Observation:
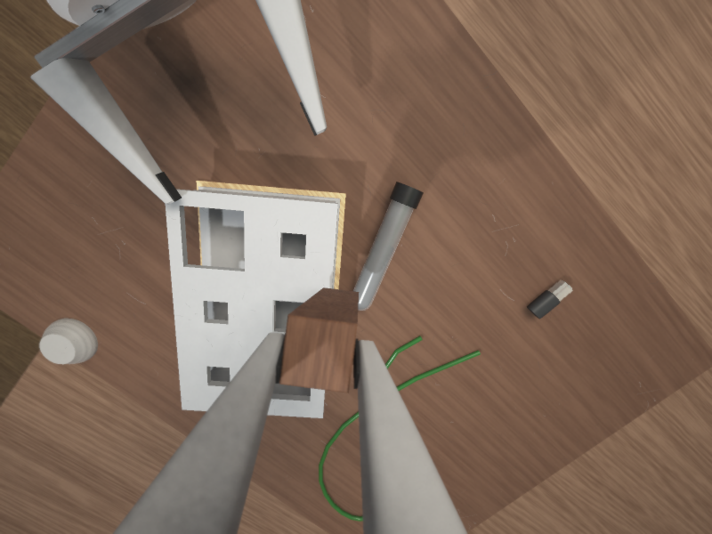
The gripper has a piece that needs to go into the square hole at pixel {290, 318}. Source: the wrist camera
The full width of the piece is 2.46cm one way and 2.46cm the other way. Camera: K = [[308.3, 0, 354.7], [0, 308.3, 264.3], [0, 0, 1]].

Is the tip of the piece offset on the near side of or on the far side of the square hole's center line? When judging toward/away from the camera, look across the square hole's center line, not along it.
near side
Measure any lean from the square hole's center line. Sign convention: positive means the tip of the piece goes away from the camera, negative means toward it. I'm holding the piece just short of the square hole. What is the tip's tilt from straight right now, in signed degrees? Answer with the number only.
14.0
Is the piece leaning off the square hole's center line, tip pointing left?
no
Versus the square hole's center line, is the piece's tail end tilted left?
yes
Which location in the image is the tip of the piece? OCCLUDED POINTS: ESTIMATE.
(339, 307)
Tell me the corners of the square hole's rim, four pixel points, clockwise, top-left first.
(274, 301), (308, 303), (307, 334), (273, 332)
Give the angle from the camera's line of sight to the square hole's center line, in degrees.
27.8°
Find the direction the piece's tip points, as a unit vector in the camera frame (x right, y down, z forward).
[0.02, -0.02, 1.00]
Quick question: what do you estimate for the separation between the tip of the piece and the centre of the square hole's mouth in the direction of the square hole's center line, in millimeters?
13.6 mm
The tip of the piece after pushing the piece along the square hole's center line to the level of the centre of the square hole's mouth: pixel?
(339, 299)
